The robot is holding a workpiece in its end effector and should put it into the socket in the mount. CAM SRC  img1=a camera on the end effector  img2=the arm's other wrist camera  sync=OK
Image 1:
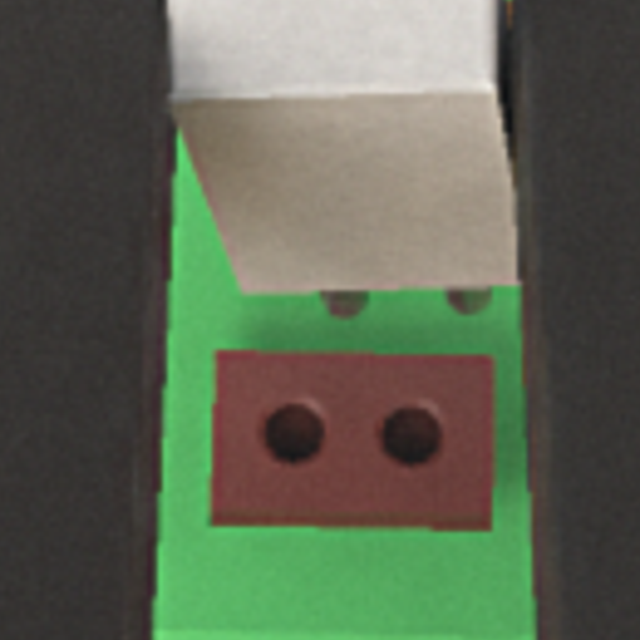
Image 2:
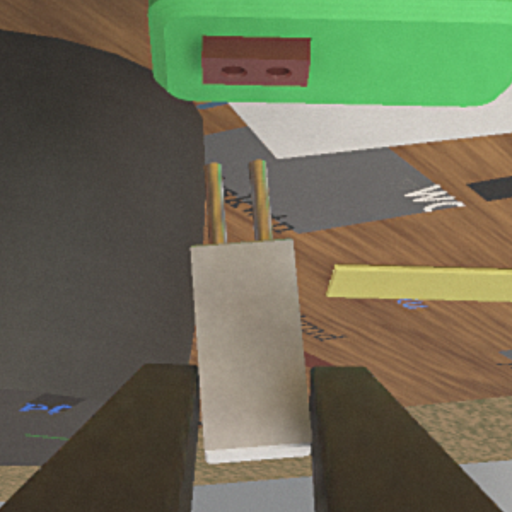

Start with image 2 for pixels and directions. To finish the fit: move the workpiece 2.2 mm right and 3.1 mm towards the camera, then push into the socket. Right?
Not yet. Tilt the workpiece's tail end 5.3° left, pivoting on its leading end. Then make that move, and push it straight in.
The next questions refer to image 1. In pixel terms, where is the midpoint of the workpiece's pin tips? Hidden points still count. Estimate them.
[406, 293]
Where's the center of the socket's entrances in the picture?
[353, 431]
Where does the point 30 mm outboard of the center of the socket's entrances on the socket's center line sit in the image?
[354, 208]
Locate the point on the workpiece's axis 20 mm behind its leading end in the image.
[363, 133]
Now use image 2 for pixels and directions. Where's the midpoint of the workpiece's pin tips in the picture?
[234, 164]
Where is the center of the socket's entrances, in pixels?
[255, 72]
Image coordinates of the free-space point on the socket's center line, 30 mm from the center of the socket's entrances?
[251, 329]
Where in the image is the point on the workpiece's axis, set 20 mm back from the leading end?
[248, 336]
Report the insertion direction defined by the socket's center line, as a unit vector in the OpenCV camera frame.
[0.01, -0.94, 0.35]
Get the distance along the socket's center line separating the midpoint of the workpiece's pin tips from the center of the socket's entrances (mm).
10.1
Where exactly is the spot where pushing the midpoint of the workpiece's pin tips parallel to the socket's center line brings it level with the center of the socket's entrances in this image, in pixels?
[236, 83]
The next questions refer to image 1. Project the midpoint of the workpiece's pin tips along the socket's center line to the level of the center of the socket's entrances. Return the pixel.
[403, 364]
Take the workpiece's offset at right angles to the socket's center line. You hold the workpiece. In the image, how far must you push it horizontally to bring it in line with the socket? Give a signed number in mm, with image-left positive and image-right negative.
+2.1 mm
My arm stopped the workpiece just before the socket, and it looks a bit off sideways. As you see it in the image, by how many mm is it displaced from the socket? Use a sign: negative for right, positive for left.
-2.1 mm
